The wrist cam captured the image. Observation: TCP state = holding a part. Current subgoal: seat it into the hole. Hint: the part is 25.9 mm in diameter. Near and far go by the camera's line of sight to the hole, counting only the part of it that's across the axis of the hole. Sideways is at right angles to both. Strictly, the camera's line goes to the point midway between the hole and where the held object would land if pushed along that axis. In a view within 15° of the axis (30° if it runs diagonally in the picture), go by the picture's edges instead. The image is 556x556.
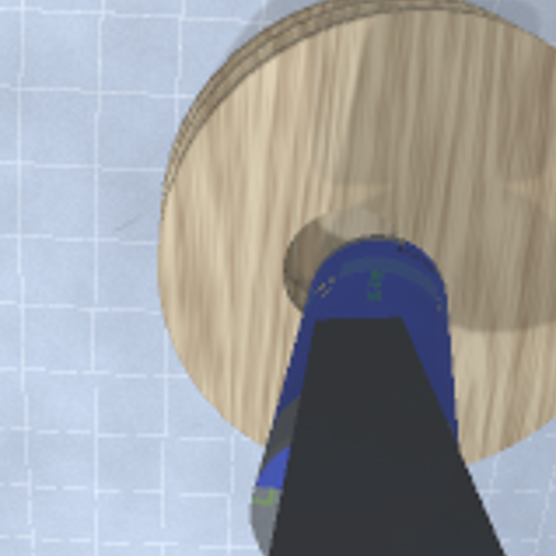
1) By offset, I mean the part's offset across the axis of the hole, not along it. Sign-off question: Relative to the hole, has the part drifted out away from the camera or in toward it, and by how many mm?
In toward the camera, 2.9 mm
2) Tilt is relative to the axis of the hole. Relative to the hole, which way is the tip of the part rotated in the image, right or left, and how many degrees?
Right, 9.9 degrees
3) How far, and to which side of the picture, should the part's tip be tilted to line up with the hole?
9.9° to the left
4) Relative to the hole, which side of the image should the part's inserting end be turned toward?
Left
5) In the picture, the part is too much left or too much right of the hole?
Too much right
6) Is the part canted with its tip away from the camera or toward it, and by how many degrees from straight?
Tip away from the camera, 7.6°
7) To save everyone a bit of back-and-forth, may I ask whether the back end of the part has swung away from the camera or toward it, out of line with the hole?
Toward
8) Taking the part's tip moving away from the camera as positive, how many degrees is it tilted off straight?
7.6°
